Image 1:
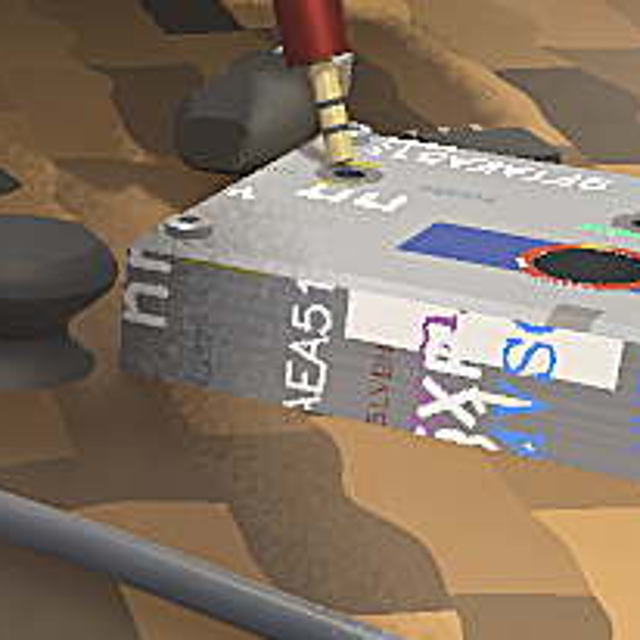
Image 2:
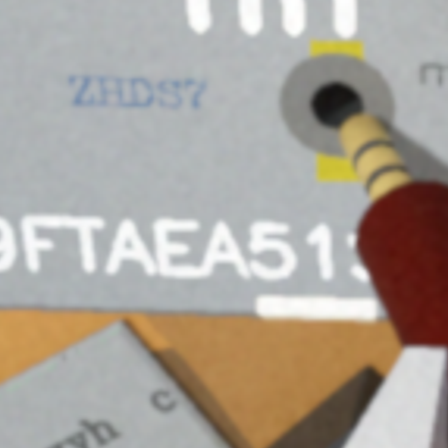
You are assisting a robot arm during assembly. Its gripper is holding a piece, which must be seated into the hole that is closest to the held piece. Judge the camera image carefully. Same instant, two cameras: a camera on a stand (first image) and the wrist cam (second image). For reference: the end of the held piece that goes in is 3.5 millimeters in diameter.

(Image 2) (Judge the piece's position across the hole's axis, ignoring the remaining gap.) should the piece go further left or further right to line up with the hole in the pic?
further left

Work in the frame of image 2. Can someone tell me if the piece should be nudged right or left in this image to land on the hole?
It should be nudged left.

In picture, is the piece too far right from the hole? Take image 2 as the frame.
Yes

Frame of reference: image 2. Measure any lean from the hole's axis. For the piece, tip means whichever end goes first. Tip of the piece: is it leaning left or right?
Left.

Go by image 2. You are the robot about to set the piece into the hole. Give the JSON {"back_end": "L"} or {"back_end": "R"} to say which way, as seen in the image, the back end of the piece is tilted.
{"back_end": "R"}

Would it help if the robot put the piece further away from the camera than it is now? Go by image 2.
No

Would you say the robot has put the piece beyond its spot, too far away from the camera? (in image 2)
Yes
